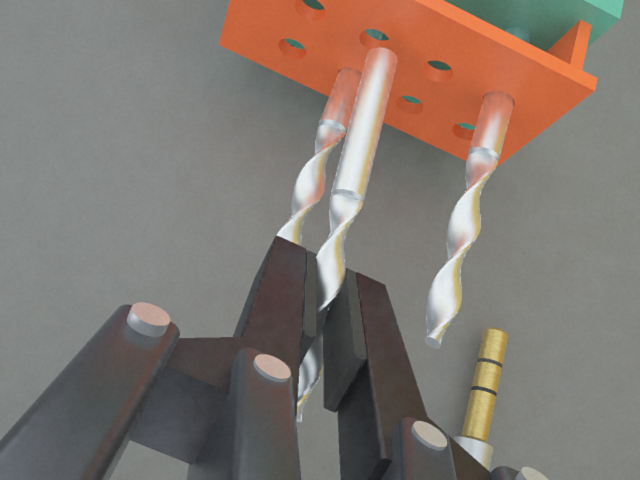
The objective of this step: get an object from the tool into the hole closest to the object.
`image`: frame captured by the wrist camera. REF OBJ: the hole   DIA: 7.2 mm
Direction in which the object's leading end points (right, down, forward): [0.24, -0.90, 0.36]
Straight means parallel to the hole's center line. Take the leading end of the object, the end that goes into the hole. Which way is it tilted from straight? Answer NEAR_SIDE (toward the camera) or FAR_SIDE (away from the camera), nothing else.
NEAR_SIDE
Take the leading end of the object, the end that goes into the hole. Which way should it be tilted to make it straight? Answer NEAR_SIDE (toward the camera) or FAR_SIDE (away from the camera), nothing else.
FAR_SIDE
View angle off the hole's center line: 51 degrees
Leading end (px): [383, 55]
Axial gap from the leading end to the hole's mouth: 4 mm
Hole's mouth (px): [374, 40]
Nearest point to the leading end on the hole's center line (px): [369, 53]
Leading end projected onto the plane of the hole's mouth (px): [387, 42]
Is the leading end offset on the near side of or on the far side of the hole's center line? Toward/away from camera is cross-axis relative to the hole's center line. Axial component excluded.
Near side
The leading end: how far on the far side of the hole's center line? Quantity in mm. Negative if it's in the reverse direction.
-1
